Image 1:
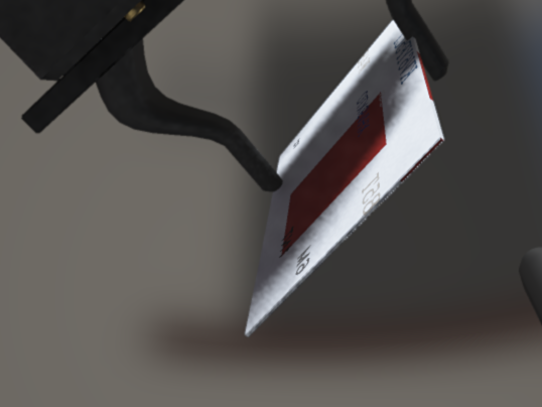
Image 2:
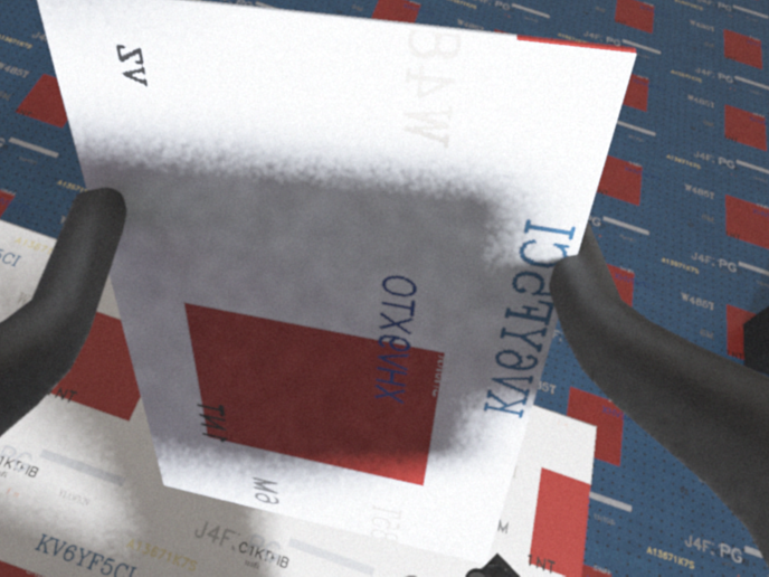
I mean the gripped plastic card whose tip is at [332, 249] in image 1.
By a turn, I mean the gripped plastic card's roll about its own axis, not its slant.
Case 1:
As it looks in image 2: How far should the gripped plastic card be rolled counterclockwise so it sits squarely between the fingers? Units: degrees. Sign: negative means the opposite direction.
15

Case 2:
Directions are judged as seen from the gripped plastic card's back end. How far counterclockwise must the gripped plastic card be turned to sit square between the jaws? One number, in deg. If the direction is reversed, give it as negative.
15
